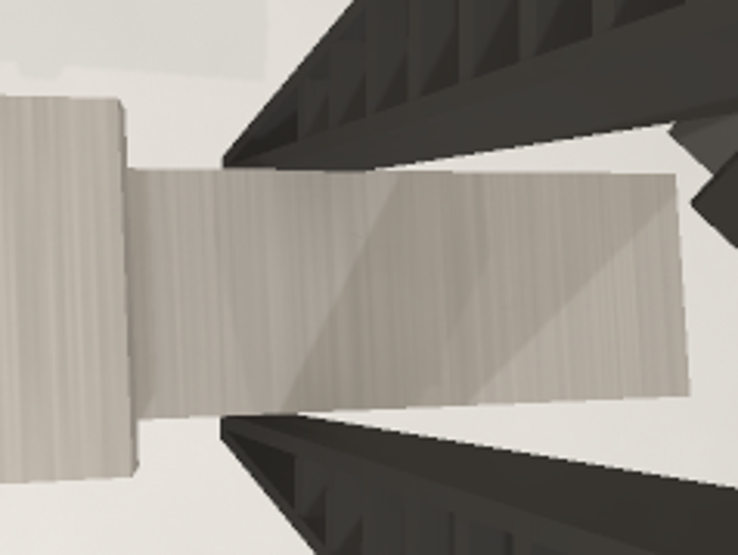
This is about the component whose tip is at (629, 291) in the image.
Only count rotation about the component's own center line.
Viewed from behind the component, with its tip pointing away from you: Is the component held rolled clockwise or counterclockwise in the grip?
counterclockwise
